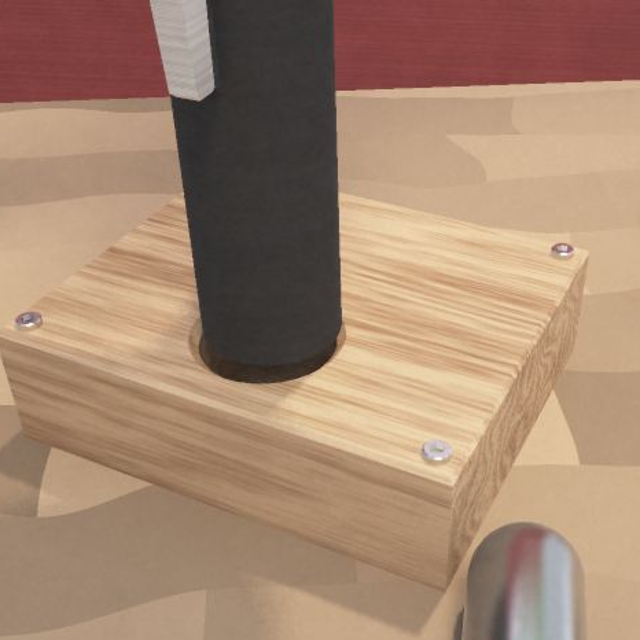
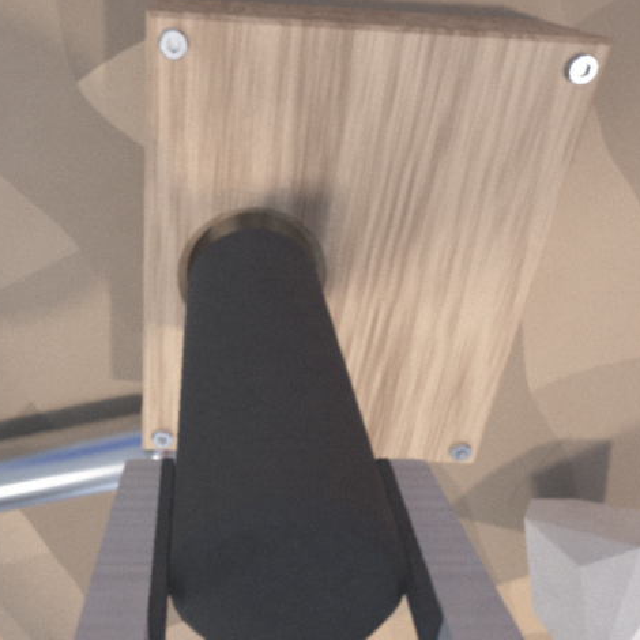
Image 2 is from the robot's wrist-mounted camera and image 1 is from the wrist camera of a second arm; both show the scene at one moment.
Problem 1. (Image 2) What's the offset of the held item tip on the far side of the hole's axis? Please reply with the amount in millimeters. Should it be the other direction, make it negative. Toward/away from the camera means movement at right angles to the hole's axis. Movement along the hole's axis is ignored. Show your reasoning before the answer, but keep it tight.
Image 2: leading end at (252, 285), hole at (251, 277)
Image 1: leading end at (273, 330), hole at (267, 334)
Let g be the gap along the axis, d the offset away from image 2's camera, and s the offset to the right in image 2
s ≈ -0.1 mm
In image 2 it looks 1.9 mm out along the axis: 0.45 g + 0.89 d = 1.9
In image 1 it looks 0.7 mm out along the axis: 0.81 g - 0.22 d + 0.54 s = 0.7
Solving: g = 1.3 mm, d = 1.5 mm
So: 1.5

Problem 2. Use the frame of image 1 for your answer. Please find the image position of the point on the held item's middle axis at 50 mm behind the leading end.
(255, 112)

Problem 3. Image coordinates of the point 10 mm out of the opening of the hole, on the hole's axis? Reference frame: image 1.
(264, 296)

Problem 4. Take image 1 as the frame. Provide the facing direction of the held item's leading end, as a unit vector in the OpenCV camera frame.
[-0.01, 0.78, 0.62]

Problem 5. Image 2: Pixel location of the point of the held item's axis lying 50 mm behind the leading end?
(268, 425)

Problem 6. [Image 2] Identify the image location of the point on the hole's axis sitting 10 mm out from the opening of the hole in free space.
(254, 298)

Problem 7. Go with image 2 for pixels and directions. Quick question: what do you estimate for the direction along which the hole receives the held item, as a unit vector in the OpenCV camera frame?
[0.00, -0.50, 0.87]

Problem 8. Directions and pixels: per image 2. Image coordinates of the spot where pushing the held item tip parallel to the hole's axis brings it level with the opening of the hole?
(251, 283)

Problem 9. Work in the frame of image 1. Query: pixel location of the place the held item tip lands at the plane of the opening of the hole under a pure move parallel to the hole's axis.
(273, 335)
